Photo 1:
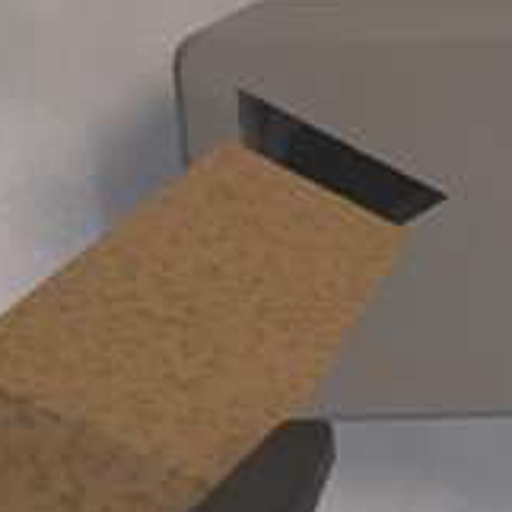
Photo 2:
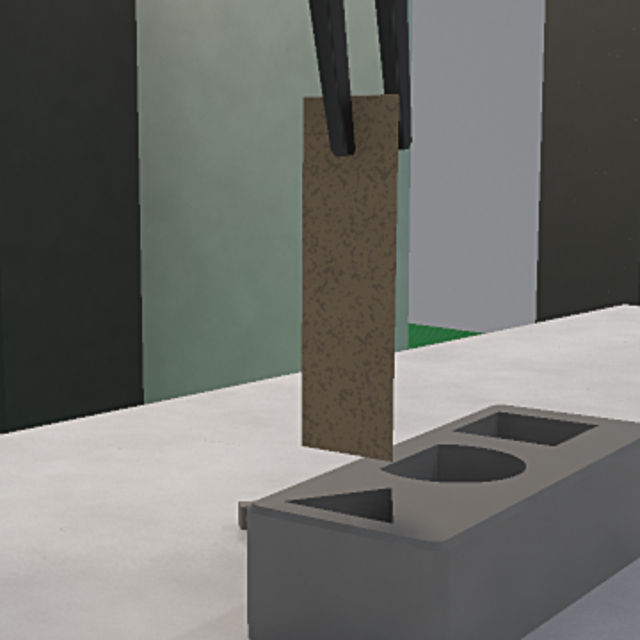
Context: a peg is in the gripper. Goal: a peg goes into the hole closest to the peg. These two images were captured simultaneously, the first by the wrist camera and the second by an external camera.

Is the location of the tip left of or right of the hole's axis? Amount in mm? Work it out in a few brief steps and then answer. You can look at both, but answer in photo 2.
Tip at [361, 448], hole at [355, 503]
Gap along the axis ≈ 15.0 mm
Pushed straight in, it lands at [360, 504]
Its miss has a component of 5.6 px right
Scale that way ≈ 3.97 px/mm
Offset = 5.6 / 3.97 = 1.4 mm
So: right, 1.4 mm

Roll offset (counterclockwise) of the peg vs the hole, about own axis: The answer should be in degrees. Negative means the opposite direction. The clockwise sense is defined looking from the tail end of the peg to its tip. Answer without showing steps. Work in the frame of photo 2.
0

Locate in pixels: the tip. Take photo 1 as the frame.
[294, 235]

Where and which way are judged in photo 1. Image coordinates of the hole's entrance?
[314, 199]

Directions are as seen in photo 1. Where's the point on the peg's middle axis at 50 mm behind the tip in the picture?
[189, 357]

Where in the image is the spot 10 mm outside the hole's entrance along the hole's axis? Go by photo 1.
[298, 216]

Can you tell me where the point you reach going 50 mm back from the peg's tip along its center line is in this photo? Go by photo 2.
[363, 253]

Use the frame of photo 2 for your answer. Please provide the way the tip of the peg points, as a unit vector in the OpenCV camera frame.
[0.03, 0.98, 0.17]

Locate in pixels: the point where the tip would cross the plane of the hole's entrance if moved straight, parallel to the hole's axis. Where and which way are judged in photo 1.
[318, 208]
